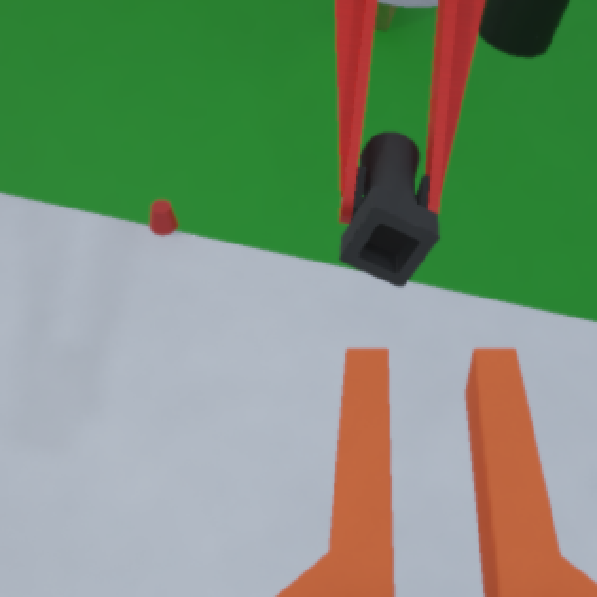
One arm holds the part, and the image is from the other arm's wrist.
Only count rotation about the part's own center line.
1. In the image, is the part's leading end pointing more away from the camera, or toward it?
toward
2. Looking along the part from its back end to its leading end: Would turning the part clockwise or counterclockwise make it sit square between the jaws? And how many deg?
clockwise, 20 degrees
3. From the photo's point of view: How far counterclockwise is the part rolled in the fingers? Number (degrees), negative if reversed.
-20
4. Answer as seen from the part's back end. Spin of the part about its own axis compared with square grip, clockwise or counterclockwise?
counterclockwise
